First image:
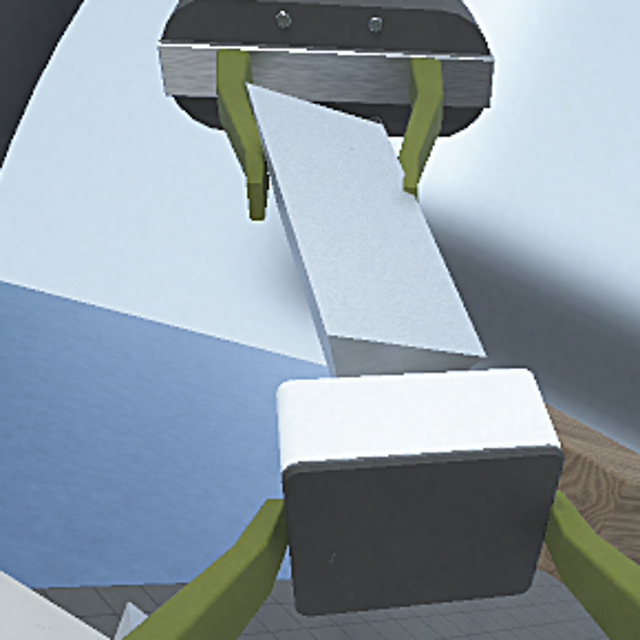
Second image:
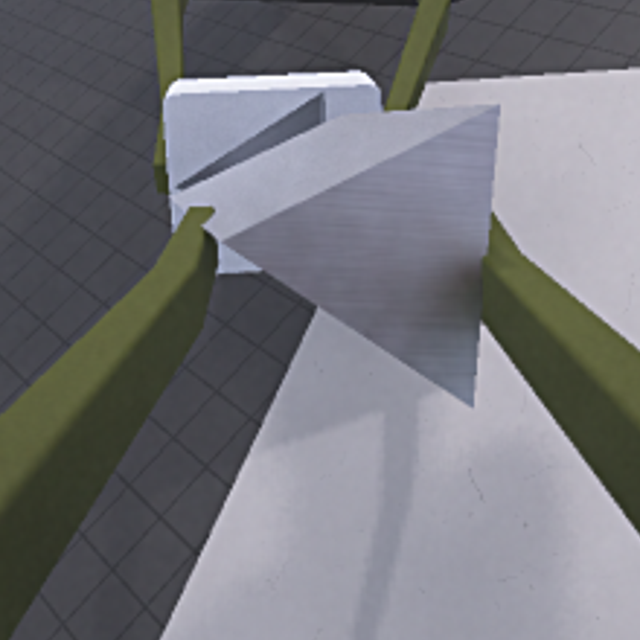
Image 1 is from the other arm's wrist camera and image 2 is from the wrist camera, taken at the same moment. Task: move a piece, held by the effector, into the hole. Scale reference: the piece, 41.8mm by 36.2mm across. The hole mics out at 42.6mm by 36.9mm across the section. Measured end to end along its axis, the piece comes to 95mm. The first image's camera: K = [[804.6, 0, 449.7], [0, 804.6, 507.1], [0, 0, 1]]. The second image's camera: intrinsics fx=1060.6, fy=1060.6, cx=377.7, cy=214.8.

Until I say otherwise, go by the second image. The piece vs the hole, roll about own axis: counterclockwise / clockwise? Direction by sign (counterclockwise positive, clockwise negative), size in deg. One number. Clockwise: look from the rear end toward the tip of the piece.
-9
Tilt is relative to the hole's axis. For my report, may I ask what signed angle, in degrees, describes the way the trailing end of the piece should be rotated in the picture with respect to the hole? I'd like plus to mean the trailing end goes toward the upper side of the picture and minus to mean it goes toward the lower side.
-10°
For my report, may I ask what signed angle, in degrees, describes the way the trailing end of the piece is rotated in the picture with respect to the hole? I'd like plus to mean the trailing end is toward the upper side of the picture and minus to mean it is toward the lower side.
+10°
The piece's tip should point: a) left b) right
b
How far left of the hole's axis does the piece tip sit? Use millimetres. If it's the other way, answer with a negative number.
0.2
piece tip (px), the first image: (390, 382)
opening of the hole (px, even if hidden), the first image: (404, 455)
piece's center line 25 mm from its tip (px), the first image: (363, 308)
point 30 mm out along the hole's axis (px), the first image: (386, 368)
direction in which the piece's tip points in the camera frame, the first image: [0.31, 0.82, -0.48]
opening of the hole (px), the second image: (277, 180)
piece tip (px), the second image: (280, 205)
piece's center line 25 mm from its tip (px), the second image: (302, 213)
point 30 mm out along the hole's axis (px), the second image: (282, 211)
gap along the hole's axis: 24.6 mm
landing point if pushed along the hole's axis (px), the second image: (277, 180)
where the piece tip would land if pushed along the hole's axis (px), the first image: (405, 454)
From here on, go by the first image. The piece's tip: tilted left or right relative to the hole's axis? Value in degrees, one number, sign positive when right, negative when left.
6
